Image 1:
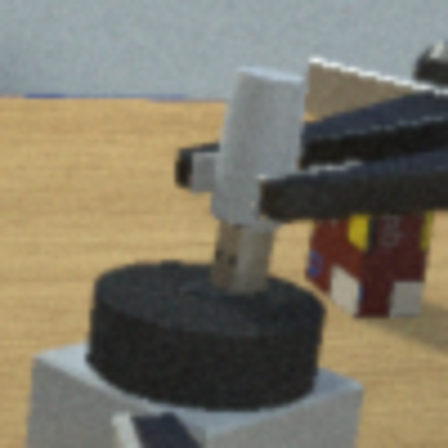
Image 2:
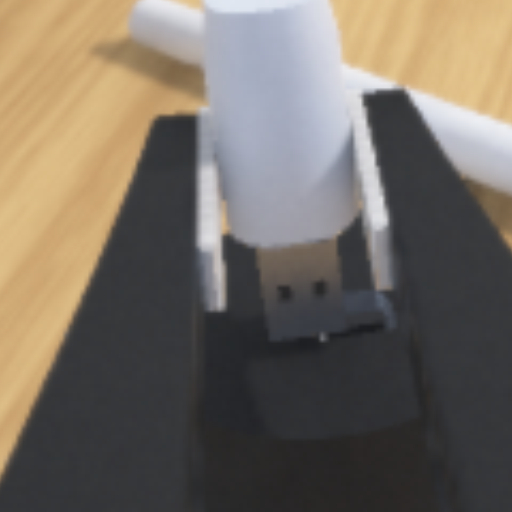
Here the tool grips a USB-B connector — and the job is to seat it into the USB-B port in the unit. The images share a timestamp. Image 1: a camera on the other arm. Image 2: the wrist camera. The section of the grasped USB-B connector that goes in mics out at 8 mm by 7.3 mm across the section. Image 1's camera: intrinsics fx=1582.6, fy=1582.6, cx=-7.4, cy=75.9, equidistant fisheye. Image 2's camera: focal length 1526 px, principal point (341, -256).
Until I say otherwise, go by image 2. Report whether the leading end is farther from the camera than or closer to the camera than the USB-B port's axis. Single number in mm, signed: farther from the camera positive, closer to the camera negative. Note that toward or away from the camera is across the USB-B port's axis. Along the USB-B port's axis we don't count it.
-2.2
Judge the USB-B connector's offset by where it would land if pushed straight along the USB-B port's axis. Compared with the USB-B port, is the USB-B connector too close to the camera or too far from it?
Too close
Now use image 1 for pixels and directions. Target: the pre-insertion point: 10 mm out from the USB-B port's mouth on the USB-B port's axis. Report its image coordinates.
(210, 235)
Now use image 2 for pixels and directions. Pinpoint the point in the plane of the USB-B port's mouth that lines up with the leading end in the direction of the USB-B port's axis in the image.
(307, 330)
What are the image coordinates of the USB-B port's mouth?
(354, 312)
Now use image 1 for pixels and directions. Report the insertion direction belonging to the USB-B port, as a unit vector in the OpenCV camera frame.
[-0.08, 0.98, 0.18]
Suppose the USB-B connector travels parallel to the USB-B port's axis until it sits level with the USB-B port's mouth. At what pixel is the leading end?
(233, 296)
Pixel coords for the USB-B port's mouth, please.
(204, 290)
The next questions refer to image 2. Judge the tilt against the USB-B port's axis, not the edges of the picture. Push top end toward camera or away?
away
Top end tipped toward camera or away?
toward
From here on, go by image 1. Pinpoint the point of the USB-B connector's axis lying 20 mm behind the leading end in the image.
(254, 175)
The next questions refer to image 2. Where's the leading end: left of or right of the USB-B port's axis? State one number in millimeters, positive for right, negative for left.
-5.0
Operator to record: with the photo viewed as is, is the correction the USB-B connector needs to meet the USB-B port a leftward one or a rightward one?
Rightward
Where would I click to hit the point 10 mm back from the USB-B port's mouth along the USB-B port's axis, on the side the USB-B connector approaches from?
(346, 228)
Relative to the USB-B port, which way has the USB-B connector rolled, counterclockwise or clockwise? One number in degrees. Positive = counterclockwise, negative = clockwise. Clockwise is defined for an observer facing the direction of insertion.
-2.6
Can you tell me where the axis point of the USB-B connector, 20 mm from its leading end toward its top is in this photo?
(284, 147)
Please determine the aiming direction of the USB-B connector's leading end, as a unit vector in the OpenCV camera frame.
[0.11, 0.95, 0.29]
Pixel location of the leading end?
(306, 315)
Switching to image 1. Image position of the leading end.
(234, 287)
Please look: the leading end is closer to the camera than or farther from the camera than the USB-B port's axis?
Closer
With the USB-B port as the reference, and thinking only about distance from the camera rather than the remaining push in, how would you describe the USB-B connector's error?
Closer to the camera than the target
